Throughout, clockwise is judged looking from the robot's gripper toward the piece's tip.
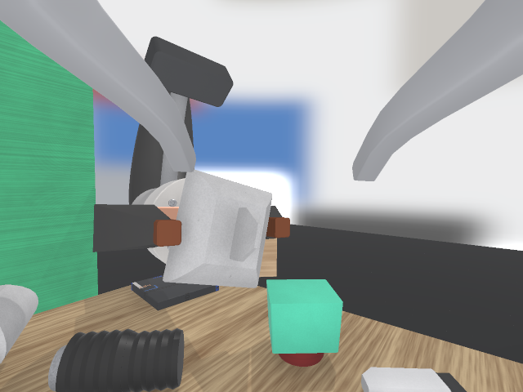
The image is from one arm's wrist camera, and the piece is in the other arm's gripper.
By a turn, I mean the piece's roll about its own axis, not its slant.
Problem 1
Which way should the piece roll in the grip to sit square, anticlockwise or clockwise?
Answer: Clockwise
